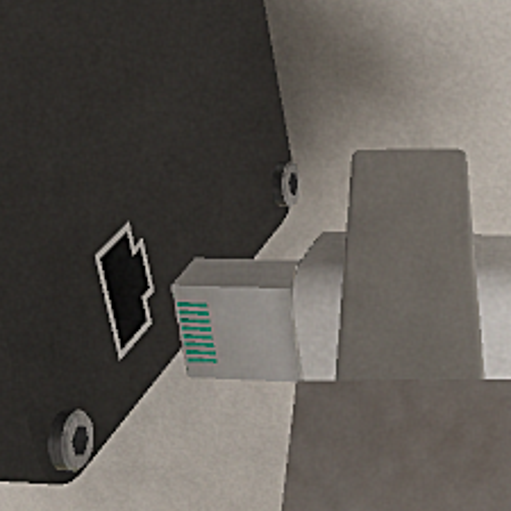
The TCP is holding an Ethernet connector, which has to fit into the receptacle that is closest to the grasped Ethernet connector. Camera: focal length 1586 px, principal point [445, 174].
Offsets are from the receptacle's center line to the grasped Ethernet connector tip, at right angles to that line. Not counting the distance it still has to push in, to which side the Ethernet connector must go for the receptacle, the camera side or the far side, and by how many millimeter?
To the far side, 6.4 mm.
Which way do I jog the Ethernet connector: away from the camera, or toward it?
away
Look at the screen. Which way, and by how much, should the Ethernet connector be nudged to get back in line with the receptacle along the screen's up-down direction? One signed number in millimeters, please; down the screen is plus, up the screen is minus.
-2.9 mm
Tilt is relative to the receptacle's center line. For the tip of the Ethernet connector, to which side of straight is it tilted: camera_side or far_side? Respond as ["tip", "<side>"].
["tip", "camera_side"]
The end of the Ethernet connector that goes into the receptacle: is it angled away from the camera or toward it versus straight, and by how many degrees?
Toward the camera, 2°
